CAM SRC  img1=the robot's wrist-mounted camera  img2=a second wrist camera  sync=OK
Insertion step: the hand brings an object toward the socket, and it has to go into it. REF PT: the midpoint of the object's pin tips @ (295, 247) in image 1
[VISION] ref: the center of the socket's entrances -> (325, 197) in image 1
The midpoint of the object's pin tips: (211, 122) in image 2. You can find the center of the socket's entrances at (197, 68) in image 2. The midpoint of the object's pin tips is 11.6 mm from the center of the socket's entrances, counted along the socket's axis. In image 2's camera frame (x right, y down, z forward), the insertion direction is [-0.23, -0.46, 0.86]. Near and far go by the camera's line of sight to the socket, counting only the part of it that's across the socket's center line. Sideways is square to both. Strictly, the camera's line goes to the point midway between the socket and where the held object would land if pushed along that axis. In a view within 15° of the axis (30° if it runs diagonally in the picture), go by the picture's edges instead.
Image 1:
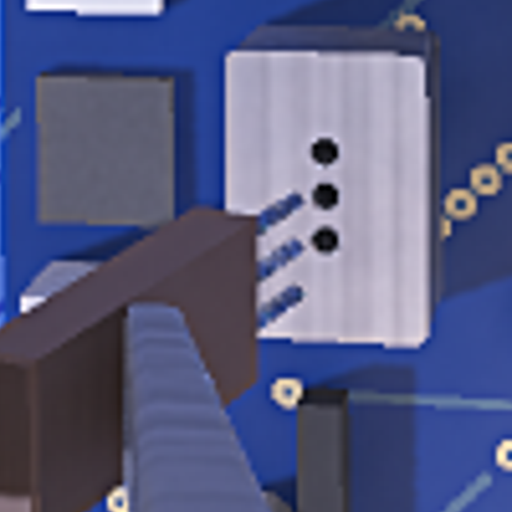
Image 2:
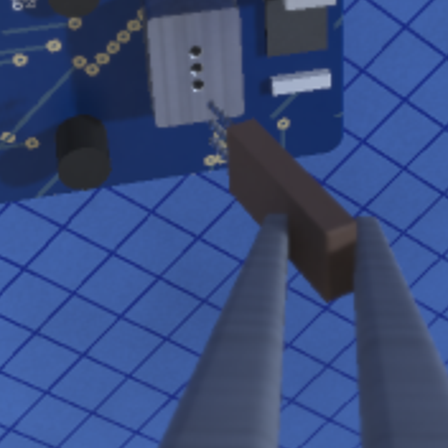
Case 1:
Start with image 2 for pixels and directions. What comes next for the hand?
Swing the object's back end 17° left, pivoting on its tip. Then push it straight in.
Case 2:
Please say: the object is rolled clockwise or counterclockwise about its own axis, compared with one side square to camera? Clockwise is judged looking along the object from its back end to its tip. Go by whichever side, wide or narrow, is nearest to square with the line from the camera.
clockwise
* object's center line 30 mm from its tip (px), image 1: (7, 444)
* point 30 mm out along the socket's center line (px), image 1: (239, 341)
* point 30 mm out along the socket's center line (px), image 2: (237, 225)
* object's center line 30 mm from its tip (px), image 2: (340, 261)
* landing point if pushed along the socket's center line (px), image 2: (197, 68)
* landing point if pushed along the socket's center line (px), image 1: (324, 198)
